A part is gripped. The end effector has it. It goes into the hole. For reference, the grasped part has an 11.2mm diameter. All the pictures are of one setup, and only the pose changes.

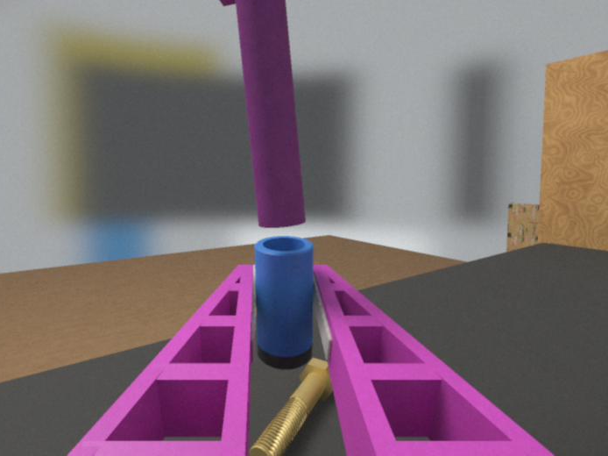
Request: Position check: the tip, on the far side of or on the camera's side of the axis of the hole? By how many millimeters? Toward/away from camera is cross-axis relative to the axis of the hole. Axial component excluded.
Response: 9.0 mm to the camera's side
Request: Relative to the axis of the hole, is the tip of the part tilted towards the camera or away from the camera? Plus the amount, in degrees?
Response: 5° towards
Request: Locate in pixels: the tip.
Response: [282, 223]
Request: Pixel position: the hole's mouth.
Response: [283, 244]

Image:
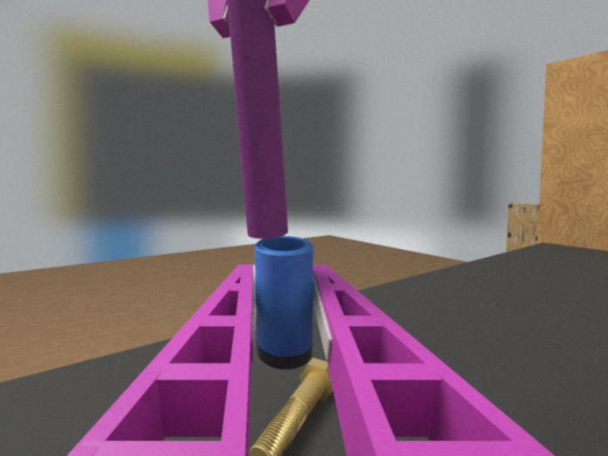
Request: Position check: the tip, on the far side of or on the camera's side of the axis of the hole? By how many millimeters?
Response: 2.3 mm to the far side
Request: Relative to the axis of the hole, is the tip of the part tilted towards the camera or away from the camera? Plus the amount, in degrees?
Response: 1° towards
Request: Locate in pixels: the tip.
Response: [267, 232]
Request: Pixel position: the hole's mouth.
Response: [283, 244]

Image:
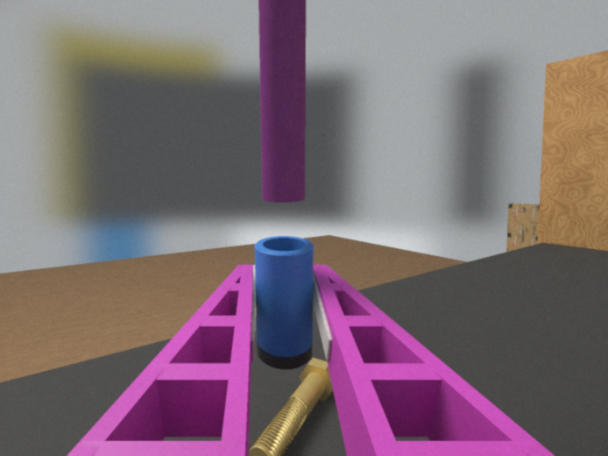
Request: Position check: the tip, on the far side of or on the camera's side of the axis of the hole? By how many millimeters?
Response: 0.0 mm
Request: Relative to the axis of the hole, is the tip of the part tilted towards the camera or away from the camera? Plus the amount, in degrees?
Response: 0°
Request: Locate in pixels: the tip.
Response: [283, 198]
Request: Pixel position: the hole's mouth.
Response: [283, 244]
